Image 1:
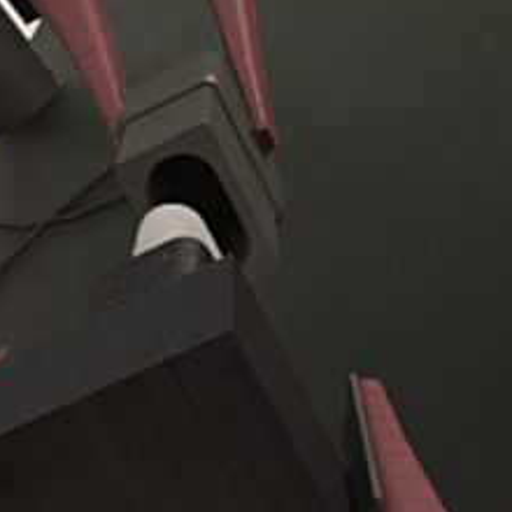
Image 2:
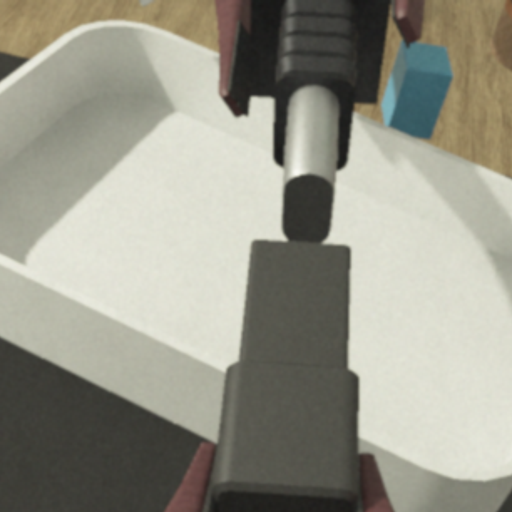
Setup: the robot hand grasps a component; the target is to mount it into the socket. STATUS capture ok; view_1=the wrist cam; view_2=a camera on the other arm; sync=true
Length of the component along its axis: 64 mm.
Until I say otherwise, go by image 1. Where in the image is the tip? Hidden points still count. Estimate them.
[189, 265]
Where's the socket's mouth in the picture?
[197, 218]
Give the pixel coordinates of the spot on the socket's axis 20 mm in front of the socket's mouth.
[193, 269]
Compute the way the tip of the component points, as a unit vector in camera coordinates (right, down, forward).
[0.03, -0.40, 0.92]
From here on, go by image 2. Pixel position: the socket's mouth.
[297, 294]
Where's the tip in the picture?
[307, 211]
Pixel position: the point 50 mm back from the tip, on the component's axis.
[318, 30]
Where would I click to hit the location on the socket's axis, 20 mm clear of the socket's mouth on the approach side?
[303, 203]
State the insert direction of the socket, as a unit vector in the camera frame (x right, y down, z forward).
[-0.06, 0.82, -0.57]
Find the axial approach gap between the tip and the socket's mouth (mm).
18 mm
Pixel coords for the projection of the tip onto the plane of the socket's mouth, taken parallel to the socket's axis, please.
[302, 294]
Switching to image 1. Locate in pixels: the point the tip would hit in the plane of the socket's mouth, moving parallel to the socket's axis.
[193, 219]
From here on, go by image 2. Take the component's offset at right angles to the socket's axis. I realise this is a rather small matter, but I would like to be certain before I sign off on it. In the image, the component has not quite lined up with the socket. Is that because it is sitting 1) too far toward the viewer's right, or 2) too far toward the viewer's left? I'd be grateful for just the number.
1
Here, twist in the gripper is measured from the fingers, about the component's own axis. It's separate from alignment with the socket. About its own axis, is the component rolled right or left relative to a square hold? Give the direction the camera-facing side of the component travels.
right
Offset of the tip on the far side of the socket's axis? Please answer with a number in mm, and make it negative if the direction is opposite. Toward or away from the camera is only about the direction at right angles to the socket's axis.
0
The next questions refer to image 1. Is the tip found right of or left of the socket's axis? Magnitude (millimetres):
left, 1 mm
